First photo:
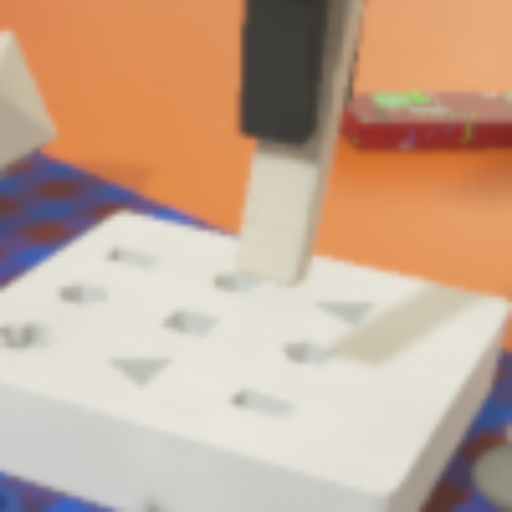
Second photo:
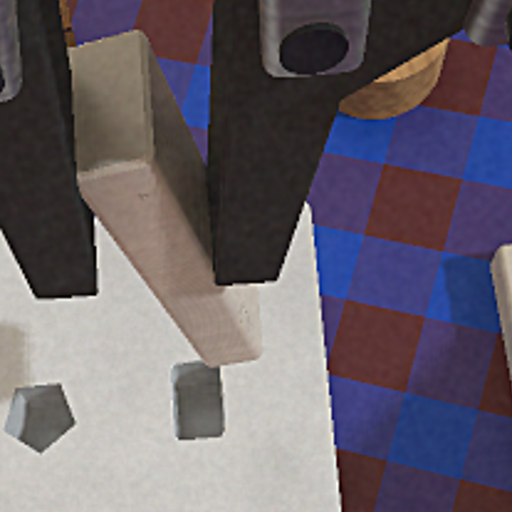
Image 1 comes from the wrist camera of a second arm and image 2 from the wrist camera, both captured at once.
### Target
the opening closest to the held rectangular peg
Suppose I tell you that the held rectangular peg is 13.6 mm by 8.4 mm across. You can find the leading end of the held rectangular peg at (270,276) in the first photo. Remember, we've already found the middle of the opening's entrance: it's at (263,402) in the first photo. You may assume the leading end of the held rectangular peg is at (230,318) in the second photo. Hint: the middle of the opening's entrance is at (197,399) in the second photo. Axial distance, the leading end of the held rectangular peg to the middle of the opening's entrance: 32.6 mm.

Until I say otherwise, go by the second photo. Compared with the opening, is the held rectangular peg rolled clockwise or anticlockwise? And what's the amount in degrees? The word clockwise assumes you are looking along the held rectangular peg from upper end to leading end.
0 degrees
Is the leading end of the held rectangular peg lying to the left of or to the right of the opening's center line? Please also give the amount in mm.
7.4 mm right
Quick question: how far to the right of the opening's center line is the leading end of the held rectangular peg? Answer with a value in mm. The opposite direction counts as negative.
+7.4
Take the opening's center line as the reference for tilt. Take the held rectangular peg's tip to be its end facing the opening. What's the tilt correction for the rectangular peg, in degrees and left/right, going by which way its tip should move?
10° left
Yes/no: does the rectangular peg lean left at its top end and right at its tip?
yes
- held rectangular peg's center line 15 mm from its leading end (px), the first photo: (284,200)
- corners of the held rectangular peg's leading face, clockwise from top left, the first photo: (235,272), (248,266), (305,280), (293,287)
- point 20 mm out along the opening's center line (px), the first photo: (274,319)
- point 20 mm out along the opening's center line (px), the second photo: (186,359)
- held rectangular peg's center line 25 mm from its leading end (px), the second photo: (184,239)
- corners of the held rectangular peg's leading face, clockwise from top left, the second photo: (202,281), (252,272), (260,357), (208,365)
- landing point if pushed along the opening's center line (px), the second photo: (239,392)
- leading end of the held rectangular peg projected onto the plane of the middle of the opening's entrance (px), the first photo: (252,417)
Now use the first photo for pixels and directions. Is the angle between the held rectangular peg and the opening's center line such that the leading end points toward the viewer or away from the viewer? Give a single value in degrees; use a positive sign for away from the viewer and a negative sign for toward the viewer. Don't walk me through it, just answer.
-9
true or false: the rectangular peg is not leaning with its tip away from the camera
true
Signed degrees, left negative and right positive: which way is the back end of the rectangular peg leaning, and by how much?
+4°
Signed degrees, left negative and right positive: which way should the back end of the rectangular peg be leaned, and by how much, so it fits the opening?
-4°
